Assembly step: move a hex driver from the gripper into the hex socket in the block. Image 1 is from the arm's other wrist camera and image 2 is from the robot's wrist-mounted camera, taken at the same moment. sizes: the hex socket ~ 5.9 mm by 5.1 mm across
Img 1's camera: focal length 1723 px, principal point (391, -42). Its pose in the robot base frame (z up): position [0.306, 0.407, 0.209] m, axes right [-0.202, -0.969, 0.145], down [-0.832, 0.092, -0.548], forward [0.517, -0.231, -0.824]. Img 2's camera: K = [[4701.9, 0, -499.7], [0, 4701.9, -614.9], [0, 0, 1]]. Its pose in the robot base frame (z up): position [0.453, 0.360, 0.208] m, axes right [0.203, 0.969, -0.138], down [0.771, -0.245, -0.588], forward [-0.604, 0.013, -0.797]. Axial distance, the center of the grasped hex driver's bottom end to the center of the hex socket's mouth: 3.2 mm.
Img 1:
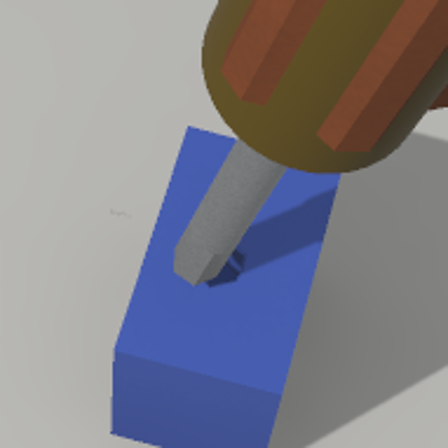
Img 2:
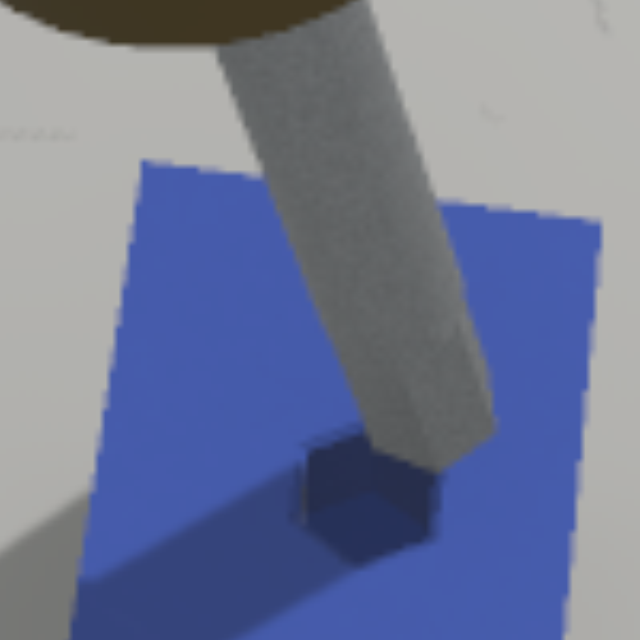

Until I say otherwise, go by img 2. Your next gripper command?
Swing the hex driver's top 9.9 deg right, pivoting on its tip. Turn it 12.3 deg clockwise, as seen from its top. Shift the hex driver 2.4 mm left and 2.2 mm towards the camera. Then slide it straight in.
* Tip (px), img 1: (195, 263)
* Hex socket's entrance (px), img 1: (218, 261)
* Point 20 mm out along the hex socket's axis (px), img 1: (231, 183)
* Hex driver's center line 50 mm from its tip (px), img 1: (321, 57)
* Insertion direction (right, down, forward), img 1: [-0.14, 0.55, 0.82]
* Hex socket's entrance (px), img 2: (366, 492)
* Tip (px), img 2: (432, 411)
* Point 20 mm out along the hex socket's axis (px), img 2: (371, 271)
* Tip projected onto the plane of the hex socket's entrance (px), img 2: (430, 445)
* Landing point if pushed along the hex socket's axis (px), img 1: (193, 274)
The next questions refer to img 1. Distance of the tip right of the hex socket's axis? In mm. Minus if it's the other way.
-2.6
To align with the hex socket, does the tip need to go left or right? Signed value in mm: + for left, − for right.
-2.6
